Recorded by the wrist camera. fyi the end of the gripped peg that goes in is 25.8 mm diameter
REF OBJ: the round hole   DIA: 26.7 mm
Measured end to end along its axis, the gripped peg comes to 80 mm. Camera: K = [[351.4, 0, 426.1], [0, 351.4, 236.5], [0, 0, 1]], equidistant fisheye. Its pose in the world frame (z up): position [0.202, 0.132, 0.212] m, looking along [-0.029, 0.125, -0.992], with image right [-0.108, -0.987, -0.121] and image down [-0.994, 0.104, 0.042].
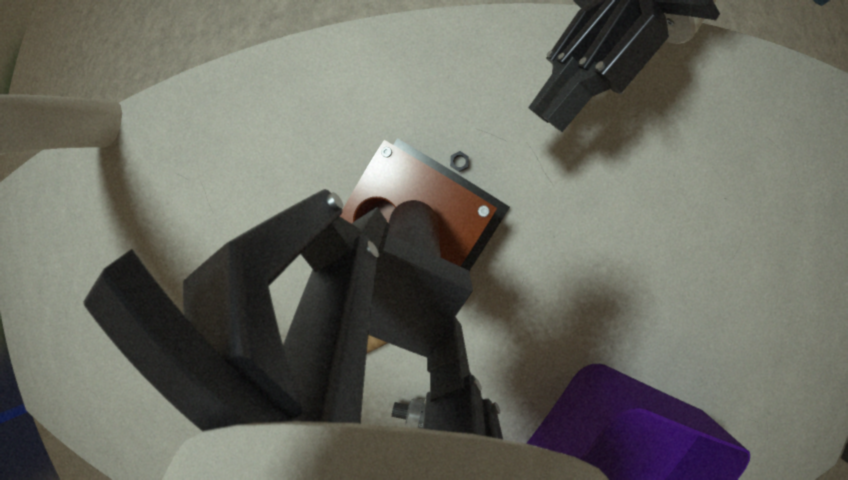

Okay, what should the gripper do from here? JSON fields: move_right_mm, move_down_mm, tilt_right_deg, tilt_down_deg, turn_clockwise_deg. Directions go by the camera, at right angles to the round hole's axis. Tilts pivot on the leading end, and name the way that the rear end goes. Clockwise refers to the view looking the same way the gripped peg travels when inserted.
{"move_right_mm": -23.8, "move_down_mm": -1.4, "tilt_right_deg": -7, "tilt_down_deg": -21, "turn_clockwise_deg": 0}
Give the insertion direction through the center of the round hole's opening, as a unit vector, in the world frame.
[0.00, 0.00, -1.00]
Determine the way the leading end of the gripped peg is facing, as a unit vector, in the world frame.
[0.36, 0.07, -0.93]
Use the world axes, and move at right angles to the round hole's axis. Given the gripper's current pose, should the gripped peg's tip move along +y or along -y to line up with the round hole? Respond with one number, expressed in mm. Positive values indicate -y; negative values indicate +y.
-23.5
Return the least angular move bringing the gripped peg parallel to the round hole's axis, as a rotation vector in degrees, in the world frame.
[-4, 21, 0]
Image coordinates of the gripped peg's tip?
[413, 223]
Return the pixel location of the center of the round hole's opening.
[376, 220]
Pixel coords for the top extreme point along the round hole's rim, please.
[376, 197]
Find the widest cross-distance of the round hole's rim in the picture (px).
46
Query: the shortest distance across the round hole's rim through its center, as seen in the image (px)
44
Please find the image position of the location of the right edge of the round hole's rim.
[398, 220]
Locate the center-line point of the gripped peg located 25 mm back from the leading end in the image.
[411, 242]
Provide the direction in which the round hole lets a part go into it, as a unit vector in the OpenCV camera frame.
[0.12, -0.04, 0.99]
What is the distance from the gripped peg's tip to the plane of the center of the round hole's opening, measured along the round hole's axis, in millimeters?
11.9
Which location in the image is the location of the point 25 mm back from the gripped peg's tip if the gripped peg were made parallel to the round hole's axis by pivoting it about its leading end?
[405, 223]
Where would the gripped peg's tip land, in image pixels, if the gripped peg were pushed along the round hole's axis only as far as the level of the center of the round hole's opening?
[416, 223]
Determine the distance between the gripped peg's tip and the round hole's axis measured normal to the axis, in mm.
23.9
